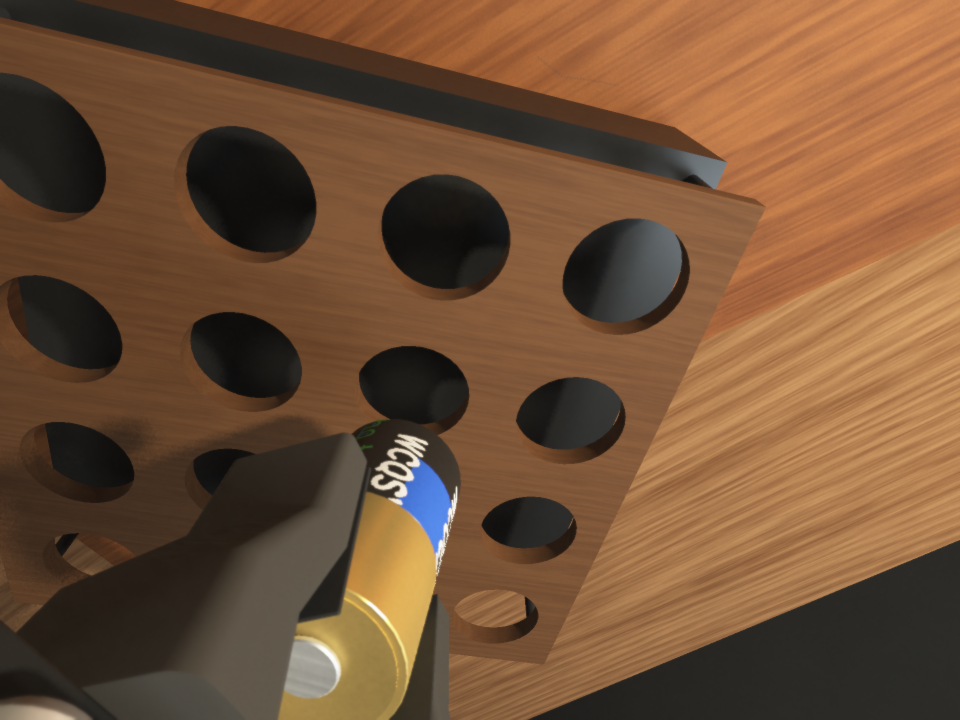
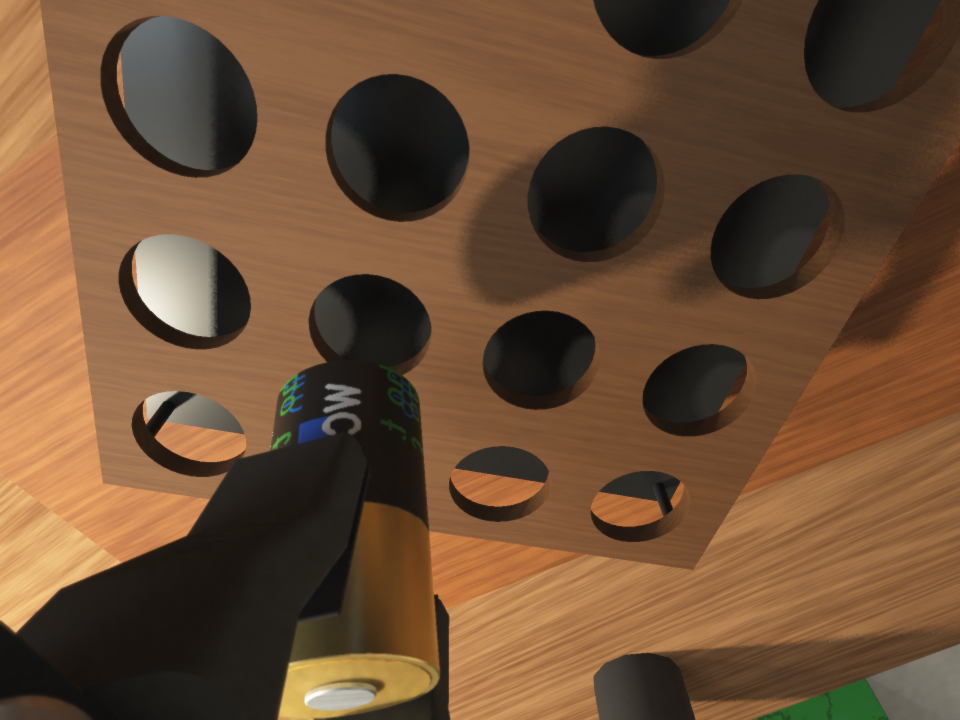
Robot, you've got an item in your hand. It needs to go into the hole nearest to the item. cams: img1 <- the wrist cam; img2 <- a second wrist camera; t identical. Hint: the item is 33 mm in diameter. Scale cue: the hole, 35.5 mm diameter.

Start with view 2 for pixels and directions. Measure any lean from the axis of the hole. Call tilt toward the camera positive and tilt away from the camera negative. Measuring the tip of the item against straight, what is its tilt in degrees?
+12°
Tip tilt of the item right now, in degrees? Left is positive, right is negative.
+11°
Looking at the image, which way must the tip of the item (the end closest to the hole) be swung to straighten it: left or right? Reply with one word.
right
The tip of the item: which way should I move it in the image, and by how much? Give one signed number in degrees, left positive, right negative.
-11°
